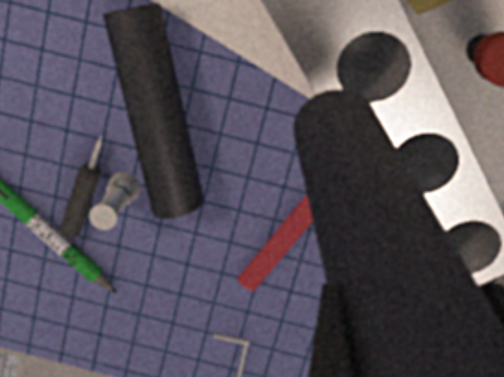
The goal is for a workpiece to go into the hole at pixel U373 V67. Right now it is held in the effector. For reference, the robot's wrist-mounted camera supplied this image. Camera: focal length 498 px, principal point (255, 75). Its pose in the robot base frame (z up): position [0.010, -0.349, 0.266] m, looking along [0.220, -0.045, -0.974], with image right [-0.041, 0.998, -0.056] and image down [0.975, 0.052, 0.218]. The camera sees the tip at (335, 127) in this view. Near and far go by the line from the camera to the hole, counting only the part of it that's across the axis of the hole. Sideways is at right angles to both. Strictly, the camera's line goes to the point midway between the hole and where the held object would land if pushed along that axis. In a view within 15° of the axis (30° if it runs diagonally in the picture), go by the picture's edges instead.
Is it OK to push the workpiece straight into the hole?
No. Swing the workpiece's back end 3.5 deg to the near side, pivoting on its tip. Move the workpiece 22.7 mm right and 1.3 mm to the near side. Then slide it straight in.

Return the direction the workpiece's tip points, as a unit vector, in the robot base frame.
[-0.16, -0.10, -0.98]

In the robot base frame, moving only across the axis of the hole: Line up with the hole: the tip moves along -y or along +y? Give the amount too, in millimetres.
18.6 mm +y

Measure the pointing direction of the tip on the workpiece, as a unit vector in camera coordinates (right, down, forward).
[-0.04, -0.38, 0.93]

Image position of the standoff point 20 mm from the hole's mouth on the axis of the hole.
(387, 85)

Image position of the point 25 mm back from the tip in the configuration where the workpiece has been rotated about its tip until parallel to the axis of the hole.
(348, 163)

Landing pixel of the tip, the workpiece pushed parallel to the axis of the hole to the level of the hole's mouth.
(323, 97)
